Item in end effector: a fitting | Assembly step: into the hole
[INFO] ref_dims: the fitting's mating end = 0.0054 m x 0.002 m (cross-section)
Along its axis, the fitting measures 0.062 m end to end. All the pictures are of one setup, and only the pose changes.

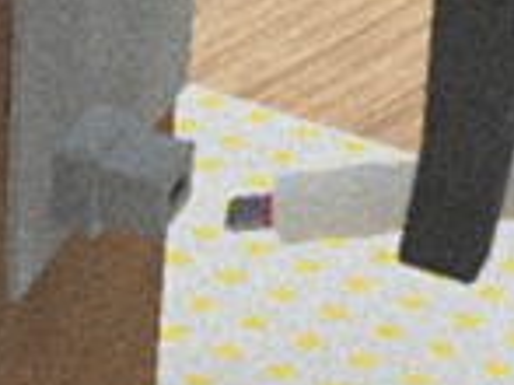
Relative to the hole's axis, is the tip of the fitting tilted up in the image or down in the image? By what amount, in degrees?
down, 19°
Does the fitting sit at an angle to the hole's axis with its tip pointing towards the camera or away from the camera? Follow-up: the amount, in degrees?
away, 7°
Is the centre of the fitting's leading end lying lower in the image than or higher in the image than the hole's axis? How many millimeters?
lower, 1.7 mm
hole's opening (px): (177,189)

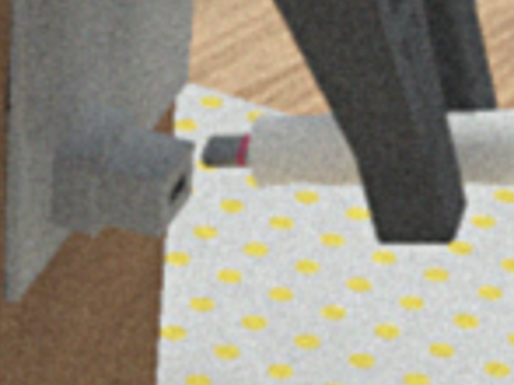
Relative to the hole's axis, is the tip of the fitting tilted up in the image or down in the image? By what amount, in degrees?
down, 13°
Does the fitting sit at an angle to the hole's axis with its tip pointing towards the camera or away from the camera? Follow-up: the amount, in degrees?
away, 6°
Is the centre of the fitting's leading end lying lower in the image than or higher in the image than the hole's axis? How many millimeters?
higher, 6.4 mm
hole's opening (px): (177,189)

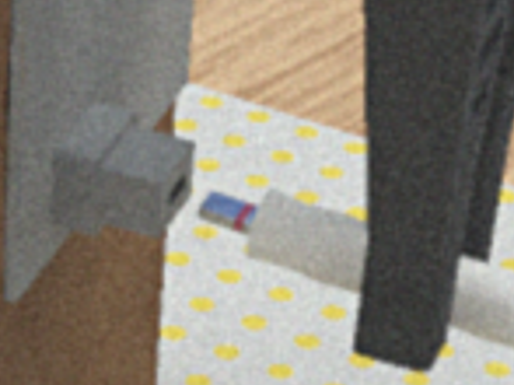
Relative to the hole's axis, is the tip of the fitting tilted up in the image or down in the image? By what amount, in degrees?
up, 5°
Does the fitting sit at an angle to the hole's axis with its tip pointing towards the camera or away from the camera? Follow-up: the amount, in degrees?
towards, 3°
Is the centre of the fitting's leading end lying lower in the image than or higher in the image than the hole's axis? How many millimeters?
lower, 1.0 mm
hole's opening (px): (177,189)

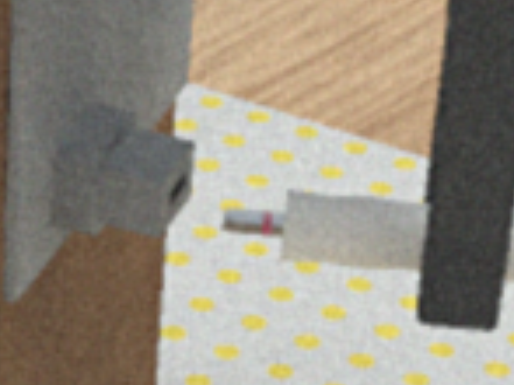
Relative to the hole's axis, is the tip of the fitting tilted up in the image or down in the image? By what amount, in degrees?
down, 9°
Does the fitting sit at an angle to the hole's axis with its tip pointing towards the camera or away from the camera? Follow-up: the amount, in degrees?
towards, 13°
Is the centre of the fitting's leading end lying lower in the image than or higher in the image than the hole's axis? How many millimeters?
lower, 2.5 mm
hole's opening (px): (177,189)

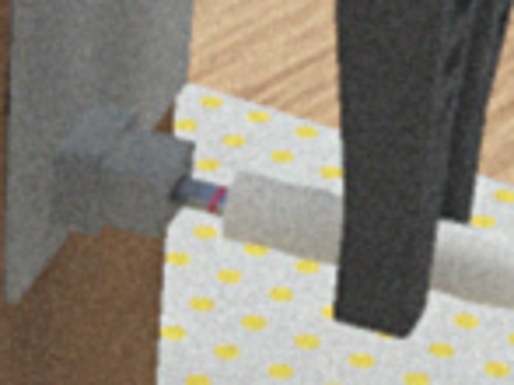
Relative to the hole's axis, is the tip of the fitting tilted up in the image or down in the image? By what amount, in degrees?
0°
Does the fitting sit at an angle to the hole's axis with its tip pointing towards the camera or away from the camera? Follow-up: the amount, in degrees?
0°
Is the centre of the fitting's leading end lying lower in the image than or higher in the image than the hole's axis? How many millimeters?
0.0 mm
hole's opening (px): (177,189)

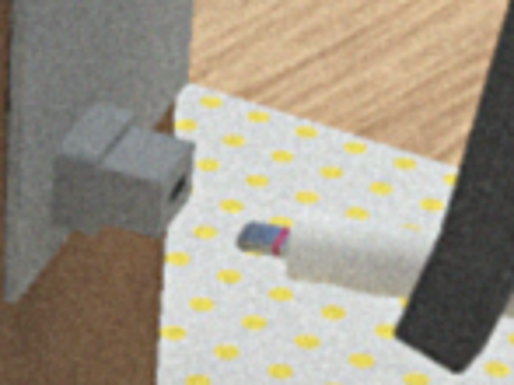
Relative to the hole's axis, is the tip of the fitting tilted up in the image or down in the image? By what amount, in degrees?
down, 4°
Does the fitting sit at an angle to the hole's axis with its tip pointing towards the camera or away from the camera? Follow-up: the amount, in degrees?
away, 4°
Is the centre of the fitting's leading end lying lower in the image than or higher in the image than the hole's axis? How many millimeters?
lower, 3.9 mm
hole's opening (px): (177,189)

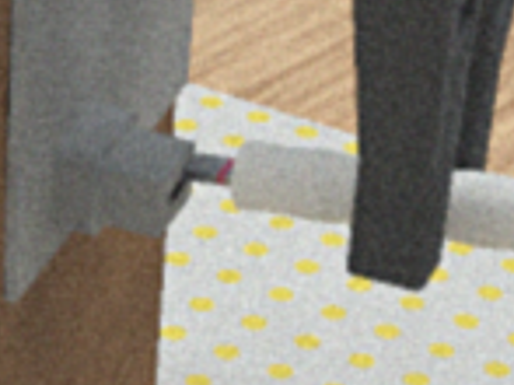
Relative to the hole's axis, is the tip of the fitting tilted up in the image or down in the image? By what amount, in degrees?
down, 5°
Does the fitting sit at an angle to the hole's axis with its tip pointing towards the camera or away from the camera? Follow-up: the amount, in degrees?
away, 4°
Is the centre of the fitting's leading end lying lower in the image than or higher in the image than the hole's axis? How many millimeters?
higher, 3.7 mm
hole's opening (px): (177,189)
